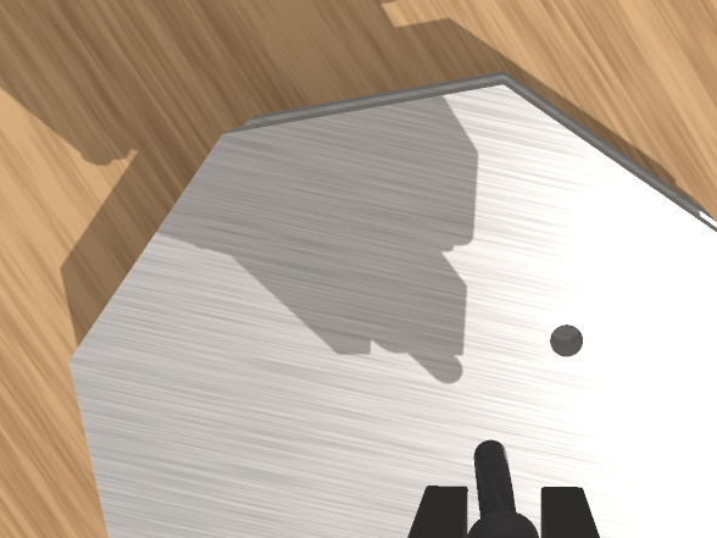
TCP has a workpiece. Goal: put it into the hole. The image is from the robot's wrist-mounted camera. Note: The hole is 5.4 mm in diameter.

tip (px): (490,454)
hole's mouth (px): (566,340)
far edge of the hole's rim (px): (567,356)
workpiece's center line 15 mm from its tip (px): (497,512)
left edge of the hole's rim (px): (550,341)
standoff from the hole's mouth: 1.7 cm
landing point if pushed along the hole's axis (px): (492,406)
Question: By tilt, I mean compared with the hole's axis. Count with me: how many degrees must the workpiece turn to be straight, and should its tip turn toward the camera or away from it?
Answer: 2 degrees, away from the camera.
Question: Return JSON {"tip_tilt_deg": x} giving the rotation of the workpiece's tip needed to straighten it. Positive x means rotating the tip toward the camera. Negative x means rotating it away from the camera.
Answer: {"tip_tilt_deg": -2}
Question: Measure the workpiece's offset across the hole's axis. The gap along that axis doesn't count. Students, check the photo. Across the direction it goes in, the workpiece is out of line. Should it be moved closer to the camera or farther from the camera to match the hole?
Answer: Closer
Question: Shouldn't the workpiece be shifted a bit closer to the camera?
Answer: Yes
